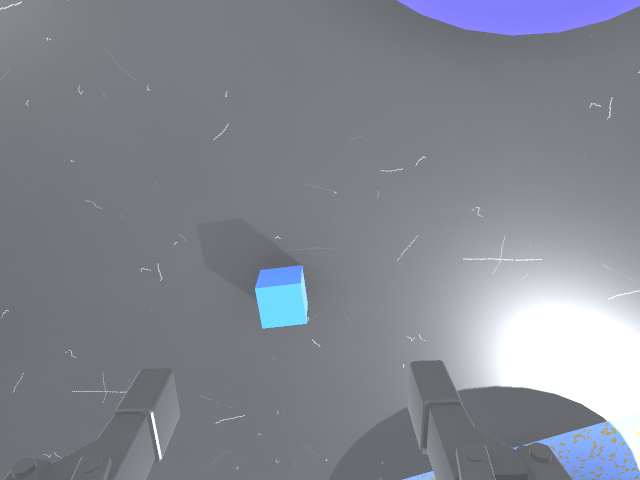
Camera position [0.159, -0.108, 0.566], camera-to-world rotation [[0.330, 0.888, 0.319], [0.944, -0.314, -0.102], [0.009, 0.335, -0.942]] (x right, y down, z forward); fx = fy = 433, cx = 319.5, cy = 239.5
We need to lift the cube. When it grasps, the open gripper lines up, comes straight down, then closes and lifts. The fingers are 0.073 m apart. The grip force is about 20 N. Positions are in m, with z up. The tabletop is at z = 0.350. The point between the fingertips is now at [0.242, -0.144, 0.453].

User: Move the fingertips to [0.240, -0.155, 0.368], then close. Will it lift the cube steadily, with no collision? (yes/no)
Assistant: yes

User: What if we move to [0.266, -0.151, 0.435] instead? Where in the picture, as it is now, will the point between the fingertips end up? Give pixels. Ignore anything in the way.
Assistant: [302, 412]

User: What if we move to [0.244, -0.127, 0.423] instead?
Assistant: [342, 330]
